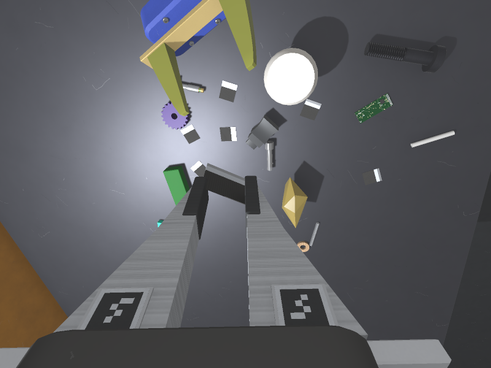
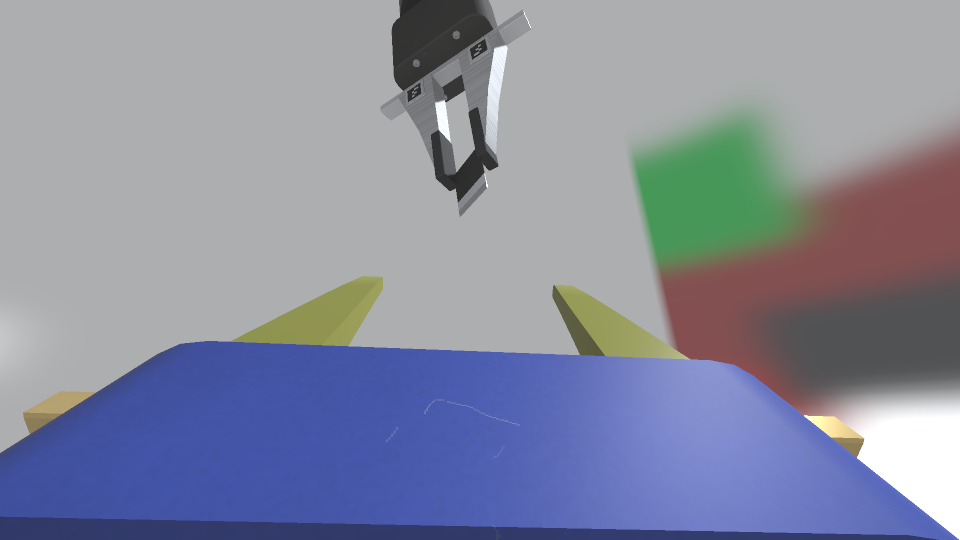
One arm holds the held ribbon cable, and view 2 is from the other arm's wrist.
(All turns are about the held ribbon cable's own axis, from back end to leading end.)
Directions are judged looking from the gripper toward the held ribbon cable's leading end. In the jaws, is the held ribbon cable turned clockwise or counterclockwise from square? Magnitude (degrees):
26.1 degrees clockwise
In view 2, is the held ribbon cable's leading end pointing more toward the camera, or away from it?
Toward
